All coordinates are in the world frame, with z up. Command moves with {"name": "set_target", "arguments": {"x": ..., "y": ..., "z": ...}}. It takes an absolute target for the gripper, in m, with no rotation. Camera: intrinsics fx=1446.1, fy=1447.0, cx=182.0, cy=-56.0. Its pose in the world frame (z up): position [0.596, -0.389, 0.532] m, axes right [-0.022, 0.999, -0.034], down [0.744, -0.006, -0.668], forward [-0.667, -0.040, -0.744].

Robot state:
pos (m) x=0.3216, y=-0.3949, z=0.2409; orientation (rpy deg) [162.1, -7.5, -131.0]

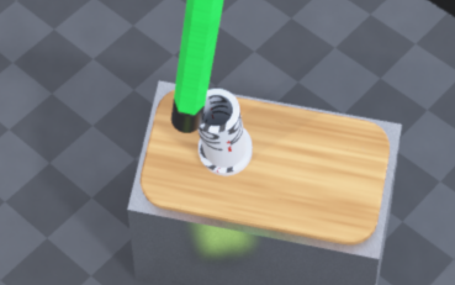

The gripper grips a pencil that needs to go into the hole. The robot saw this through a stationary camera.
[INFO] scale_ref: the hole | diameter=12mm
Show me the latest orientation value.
[162.1, -7.5, -131.0]
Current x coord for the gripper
0.3216 m
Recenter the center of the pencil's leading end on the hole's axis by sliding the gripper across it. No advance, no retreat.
{"name": "set_target", "arguments": {"x": 0.3174, "y": -0.3847, "z": 0.2428}}
